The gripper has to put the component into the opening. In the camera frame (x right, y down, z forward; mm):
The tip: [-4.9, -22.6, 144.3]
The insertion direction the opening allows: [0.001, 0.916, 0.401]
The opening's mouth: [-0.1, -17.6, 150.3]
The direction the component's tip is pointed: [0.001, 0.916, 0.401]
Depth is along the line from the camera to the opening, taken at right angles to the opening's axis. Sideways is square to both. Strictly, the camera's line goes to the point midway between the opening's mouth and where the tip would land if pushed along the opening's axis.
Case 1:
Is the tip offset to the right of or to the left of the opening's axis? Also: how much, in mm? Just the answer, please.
Left, 4.9 mm

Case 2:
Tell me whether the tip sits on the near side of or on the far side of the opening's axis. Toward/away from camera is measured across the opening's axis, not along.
Near side

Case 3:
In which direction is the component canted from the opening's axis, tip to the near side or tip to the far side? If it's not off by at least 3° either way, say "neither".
neither
